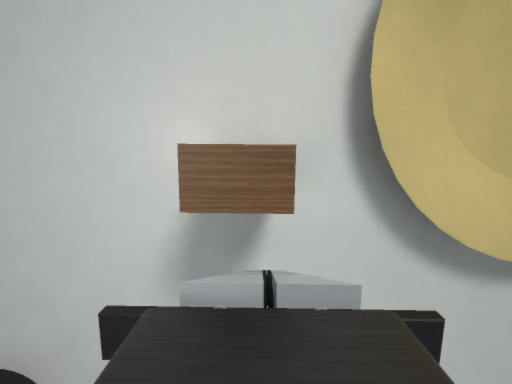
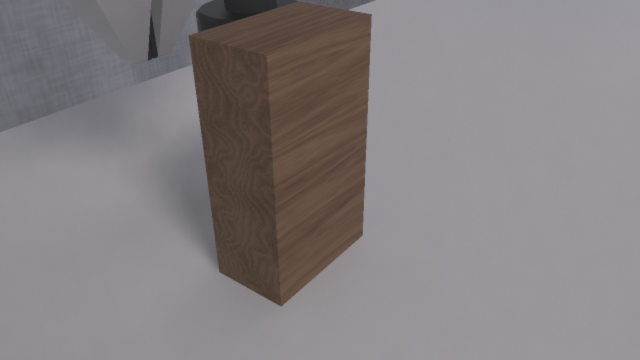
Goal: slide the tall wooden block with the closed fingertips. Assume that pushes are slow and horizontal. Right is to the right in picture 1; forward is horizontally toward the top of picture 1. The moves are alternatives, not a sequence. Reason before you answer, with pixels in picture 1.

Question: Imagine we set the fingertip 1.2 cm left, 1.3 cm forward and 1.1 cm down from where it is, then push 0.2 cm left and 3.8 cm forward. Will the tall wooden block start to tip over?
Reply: Center of mass: (242, 170)
Path: (244, 243) to (241, 174)
The push is 5.9 cm up, and the edge of the base is 1.5 cm past the center of mass.
Tipping takes table friction over about 0.3, and most tables have more.
Answer: Yes

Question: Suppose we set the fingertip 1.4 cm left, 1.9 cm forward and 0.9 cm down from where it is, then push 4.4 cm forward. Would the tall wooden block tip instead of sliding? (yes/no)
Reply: Center of mass: (242, 170)
Path: (240, 234) to (240, 151)
The push is 6.1 cm up, and the edge of the base is 1.5 cm past the center of mass.
Tipping takes table friction over about 0.2, and most tables have more.
Answer: yes
